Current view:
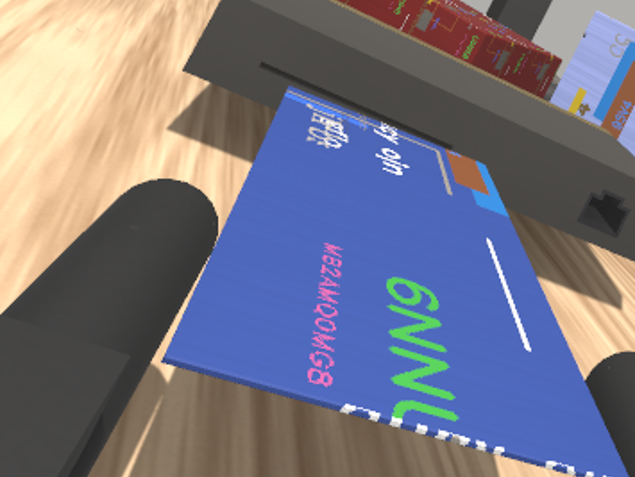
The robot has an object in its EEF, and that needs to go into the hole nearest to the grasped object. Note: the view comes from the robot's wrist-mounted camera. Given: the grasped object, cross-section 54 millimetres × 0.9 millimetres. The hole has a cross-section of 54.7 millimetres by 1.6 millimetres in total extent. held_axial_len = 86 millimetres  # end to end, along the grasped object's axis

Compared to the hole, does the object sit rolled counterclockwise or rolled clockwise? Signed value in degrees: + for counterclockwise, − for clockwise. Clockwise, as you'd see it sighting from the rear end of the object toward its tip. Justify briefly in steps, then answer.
Across its tip, its midline runs from [293, 89] to [479, 163]
Matched to the hole, that would run from [295, 86] to [478, 166]
So it's rolled about 1° counterclockwise
Answer: 1

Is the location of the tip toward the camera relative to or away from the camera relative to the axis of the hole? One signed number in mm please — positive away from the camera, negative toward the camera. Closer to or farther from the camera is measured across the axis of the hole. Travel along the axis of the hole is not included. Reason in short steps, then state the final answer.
Tip at [390, 128], hole at [360, 108]
Gap along the axis ≈ 6.2 mm
Pushed straight in, it lands at [389, 119]
Its miss has a component of 13.4 px away from the camera
Scale that way ≈ 3.75 px/mm
Offset = 13.4 / 3.75 = 3.6 mm
Answer: 3.6

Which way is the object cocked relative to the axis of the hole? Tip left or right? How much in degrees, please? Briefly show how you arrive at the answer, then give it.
Tip at [390, 128]
50 mm back along its center line: [401, 238]
If it were straight, that would be at [400, 238]
The difference has a component of 1.0 px right
At about 6.14 px/mm, that's 1.0 / 6.14 = 0.2 mm
Its rear end leans asin(0.2 / 50) = 0° that way
Answer: 0°
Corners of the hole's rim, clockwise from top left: [264, 62], [451, 145], [448, 150], [261, 68]
